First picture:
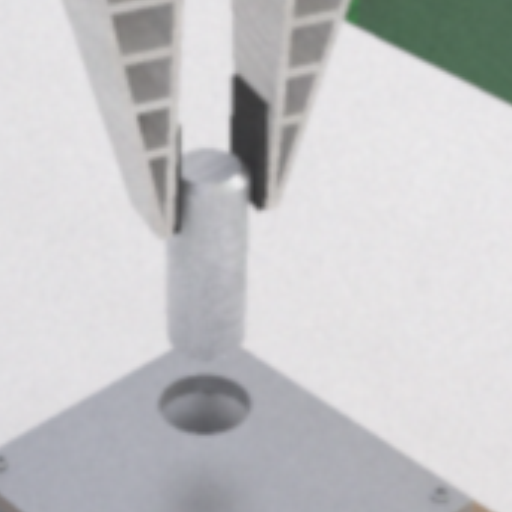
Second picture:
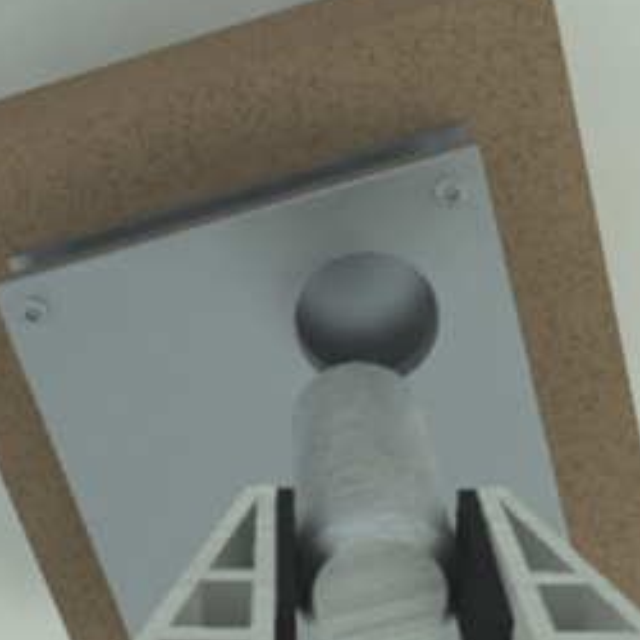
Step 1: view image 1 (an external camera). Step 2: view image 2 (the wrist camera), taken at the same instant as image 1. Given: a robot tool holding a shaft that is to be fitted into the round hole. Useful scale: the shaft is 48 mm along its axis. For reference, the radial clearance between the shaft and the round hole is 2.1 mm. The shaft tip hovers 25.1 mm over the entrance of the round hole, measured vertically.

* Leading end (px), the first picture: [206, 339]
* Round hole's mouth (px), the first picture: [204, 404]
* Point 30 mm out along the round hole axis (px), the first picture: [205, 307]
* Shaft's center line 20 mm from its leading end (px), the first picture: [206, 271]
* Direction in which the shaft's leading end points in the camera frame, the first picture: [-0.05, 0.80, 0.60]
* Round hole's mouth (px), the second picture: [366, 321]
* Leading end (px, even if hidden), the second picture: [356, 418]
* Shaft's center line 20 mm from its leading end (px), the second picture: [364, 480]
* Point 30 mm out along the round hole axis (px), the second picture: [379, 395]
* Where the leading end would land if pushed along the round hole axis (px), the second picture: [348, 354]
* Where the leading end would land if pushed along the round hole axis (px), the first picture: [205, 420]

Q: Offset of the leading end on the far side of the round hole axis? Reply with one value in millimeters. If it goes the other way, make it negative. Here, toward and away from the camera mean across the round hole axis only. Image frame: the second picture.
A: 5

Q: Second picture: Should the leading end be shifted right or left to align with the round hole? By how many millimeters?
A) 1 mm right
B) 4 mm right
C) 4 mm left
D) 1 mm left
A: B
